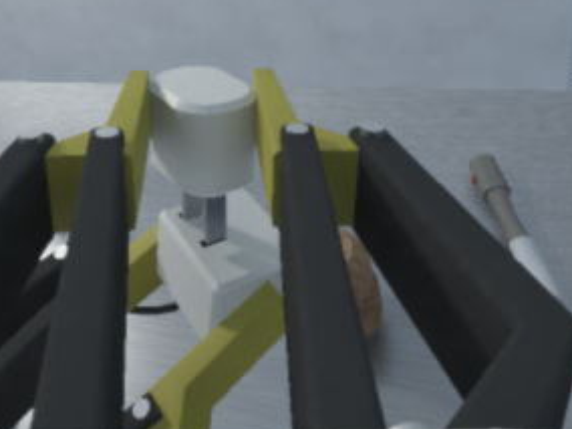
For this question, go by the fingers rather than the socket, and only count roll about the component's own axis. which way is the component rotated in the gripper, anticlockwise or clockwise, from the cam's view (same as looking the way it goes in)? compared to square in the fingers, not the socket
anticlockwise
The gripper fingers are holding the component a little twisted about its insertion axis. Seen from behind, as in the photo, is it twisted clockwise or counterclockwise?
Counterclockwise
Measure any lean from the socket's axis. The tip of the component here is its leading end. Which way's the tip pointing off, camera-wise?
Toward the camera.
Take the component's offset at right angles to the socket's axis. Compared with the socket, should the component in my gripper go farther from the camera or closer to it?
It should go farther from the camera.
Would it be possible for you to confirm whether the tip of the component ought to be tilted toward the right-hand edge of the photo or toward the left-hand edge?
It ought to be tilted toward the left-hand edge.
